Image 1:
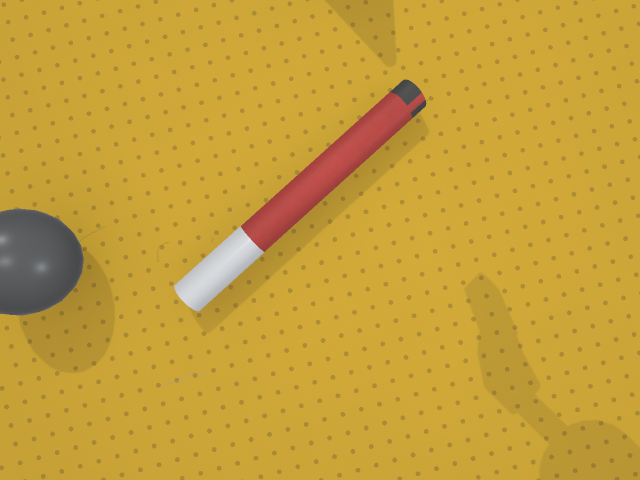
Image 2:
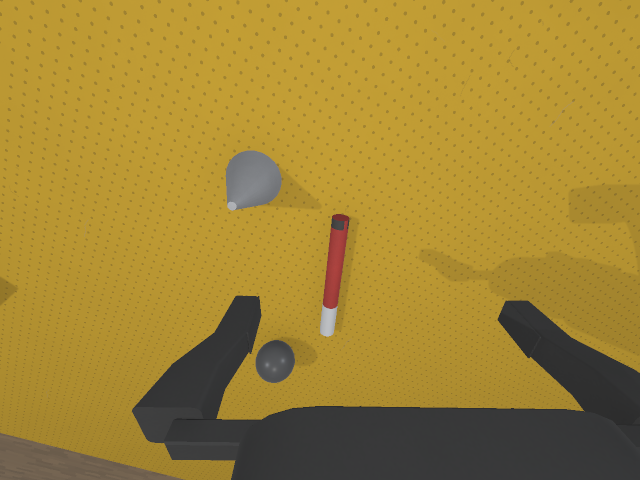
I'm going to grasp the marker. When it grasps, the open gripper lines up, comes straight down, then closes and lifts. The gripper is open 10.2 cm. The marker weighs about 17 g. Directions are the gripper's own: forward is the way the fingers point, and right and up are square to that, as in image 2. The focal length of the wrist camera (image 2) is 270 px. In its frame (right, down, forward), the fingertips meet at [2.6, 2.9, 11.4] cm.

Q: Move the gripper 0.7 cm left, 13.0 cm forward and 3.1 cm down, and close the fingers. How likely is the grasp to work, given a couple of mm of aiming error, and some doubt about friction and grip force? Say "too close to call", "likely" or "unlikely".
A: unlikely

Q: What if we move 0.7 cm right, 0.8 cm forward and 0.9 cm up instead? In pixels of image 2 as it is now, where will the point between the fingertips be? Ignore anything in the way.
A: [396, 278]

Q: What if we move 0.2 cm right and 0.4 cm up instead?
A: [386, 300]
